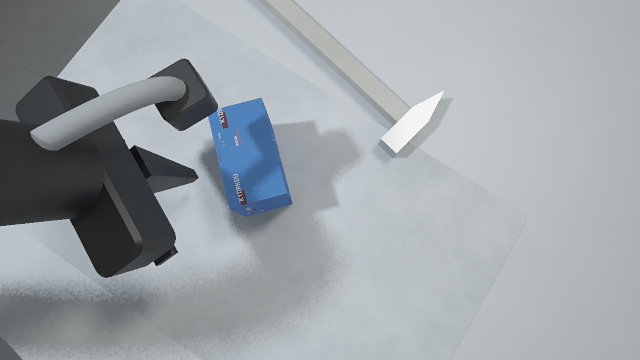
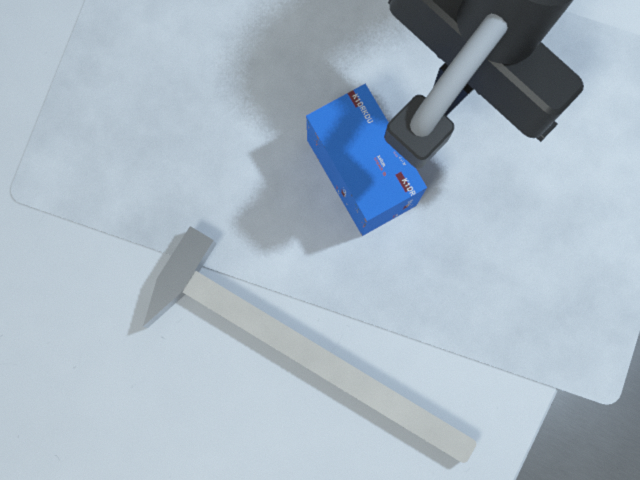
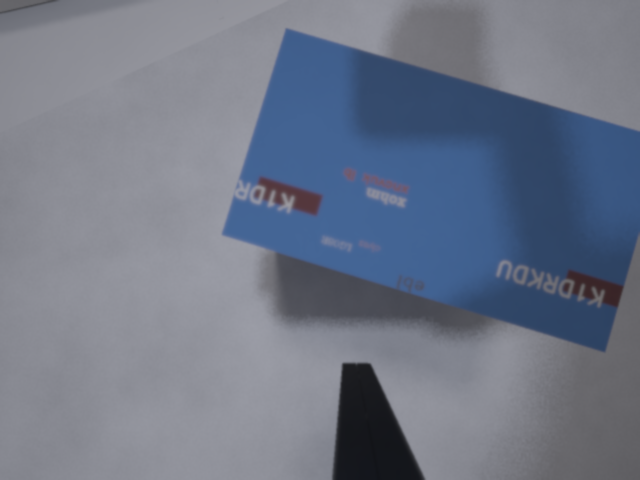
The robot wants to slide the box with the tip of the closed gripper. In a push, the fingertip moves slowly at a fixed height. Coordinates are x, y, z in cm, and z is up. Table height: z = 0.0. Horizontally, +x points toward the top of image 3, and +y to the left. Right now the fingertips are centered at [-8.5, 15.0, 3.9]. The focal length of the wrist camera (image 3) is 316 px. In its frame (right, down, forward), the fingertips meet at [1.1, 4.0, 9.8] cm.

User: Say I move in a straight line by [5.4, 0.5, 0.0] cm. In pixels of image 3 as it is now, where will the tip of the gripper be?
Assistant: [338, 195]

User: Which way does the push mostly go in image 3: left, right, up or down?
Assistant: up

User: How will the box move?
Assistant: It slides, and turns clockwise by about 30° (seen from above).

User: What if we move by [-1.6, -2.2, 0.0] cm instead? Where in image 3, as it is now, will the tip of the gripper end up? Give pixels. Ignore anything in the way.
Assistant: [426, 422]

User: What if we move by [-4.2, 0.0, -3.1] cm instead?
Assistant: [348, 446]

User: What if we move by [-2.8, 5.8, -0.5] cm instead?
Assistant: [175, 449]
